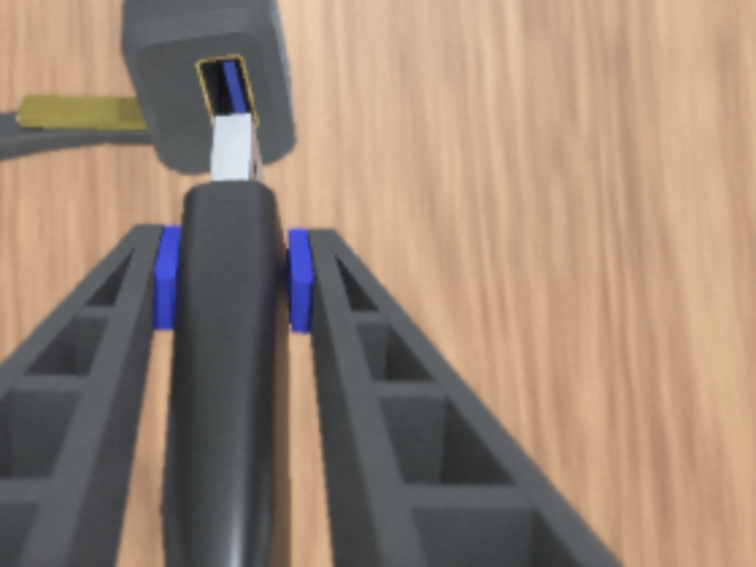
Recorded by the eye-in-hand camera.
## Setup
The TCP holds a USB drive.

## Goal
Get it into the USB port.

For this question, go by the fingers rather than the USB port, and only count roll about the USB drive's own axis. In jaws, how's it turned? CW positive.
-9.6°
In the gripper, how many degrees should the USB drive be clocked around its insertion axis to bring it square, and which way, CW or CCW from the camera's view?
9.6° CW
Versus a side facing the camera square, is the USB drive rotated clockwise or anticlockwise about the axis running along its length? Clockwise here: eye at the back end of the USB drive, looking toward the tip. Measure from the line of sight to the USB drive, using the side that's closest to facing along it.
anticlockwise
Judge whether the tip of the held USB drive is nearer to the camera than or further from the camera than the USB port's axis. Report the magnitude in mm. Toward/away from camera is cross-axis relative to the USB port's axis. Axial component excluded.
further, 0.9 mm
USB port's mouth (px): (228, 95)
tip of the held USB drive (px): (239, 147)
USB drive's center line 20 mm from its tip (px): (235, 288)
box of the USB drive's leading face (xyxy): [213, 112, 265, 181]
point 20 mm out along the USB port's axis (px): (232, 223)
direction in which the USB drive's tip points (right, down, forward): [-0.01, -0.72, 0.69]
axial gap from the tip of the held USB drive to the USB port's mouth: 8.0 mm
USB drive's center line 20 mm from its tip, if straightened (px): (246, 287)
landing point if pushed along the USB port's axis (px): (237, 99)
